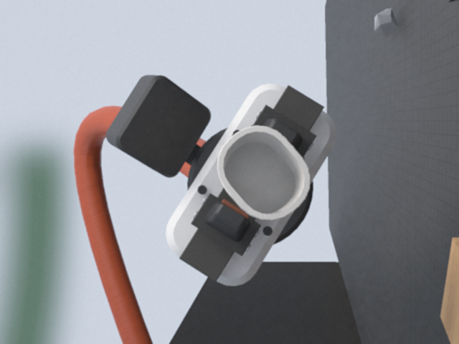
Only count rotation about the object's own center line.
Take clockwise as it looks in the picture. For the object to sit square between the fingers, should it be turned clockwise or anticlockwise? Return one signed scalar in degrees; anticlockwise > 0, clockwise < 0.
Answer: 17

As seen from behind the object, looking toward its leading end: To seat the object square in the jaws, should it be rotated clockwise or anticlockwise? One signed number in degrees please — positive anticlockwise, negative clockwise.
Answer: -17

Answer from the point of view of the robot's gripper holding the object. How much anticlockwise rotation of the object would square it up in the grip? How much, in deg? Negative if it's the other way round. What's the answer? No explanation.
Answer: -17

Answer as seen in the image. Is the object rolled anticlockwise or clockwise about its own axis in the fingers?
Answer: clockwise
